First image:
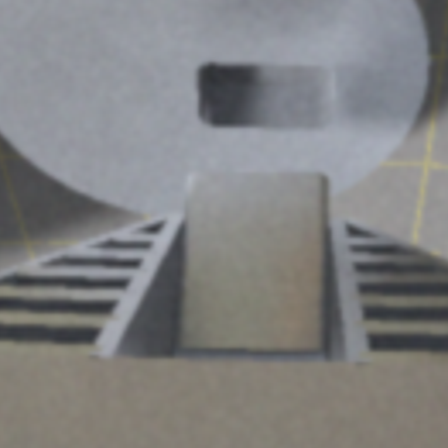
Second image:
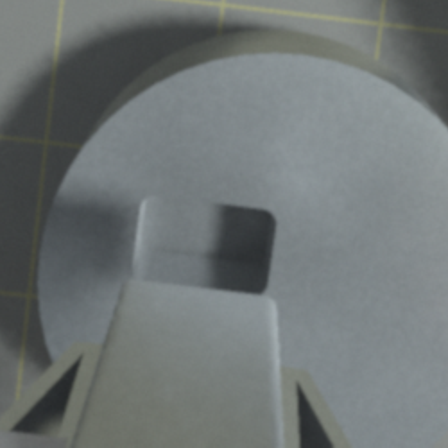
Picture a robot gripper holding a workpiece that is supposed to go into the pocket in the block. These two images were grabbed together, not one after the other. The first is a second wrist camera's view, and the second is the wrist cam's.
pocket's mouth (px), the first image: (265, 97)
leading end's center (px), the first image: (259, 198)
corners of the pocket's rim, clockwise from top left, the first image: (195, 62), (334, 66), (330, 130), (199, 126)
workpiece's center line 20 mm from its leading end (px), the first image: (252, 338)
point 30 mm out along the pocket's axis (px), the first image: (253, 281)
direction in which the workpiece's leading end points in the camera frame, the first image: [0.03, -0.77, 0.64]
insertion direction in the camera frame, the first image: [0.04, -0.77, 0.64]
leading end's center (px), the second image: (194, 334)
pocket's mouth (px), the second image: (204, 246)
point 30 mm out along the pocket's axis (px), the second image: (187, 409)
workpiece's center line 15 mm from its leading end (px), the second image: (180, 439)
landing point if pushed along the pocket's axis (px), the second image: (203, 249)
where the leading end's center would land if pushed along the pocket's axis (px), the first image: (265, 94)

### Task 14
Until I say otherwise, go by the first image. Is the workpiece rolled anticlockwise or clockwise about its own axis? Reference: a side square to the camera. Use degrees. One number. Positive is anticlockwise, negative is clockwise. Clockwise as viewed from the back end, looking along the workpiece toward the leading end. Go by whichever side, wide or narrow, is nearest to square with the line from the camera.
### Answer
+3

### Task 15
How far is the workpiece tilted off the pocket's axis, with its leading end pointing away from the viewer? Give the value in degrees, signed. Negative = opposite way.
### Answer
0

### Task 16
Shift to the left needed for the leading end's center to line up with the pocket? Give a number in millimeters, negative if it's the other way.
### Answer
+0.1

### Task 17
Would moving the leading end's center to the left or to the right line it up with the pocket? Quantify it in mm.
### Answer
left, 0.1 mm

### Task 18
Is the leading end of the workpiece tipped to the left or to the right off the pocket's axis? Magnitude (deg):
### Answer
left, 1 deg

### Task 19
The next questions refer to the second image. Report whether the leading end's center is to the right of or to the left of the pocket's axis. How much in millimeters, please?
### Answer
left, 0.1 mm
